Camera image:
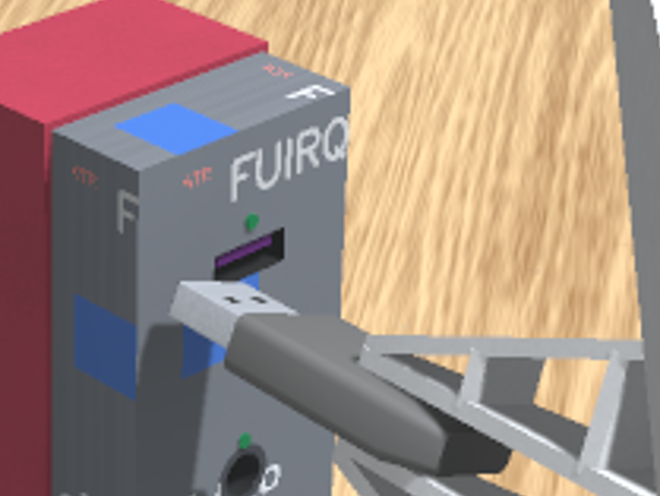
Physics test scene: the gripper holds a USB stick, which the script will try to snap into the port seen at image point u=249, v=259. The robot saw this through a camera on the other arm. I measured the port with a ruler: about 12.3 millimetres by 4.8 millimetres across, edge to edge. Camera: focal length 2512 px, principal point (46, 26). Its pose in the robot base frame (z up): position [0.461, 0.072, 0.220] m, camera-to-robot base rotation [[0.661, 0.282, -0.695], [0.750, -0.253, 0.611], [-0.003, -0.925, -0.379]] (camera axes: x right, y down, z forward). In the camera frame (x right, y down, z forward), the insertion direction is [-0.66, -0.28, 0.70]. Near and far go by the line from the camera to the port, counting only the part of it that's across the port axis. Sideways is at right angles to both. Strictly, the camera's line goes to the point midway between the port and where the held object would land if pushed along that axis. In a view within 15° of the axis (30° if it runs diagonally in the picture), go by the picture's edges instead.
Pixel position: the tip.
(205, 298)
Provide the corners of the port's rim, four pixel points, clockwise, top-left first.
(214, 257), (284, 226), (283, 260), (213, 292)
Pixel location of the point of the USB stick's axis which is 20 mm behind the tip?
(329, 369)
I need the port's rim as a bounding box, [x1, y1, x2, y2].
[213, 226, 284, 292]
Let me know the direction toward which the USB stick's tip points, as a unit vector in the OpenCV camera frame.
[-0.66, -0.33, 0.68]
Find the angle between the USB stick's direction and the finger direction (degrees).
4
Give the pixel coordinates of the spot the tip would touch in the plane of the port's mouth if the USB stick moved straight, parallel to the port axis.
(185, 288)
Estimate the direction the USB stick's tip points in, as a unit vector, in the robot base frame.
[-1.00, 0.00, 0.05]
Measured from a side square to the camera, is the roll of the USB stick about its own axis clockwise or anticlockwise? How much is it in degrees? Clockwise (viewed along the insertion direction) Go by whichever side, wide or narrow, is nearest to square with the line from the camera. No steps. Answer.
18° anticlockwise
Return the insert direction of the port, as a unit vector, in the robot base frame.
[-1.00, 0.00, 0.00]
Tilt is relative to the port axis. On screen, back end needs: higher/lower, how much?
Higher, 2°
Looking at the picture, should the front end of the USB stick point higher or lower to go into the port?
lower
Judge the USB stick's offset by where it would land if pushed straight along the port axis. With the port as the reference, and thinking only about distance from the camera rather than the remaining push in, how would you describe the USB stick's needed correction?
Further from the camera
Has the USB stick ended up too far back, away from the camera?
No
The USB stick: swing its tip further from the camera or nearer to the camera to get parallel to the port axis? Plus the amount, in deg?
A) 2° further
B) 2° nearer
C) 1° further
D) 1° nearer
A
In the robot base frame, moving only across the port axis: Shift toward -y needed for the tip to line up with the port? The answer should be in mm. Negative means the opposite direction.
-10.9
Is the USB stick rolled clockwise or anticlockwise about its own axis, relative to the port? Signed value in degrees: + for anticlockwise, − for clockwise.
-21
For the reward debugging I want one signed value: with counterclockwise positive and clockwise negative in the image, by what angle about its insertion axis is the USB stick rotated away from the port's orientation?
-21°
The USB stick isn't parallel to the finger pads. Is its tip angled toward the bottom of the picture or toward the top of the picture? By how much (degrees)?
4° up
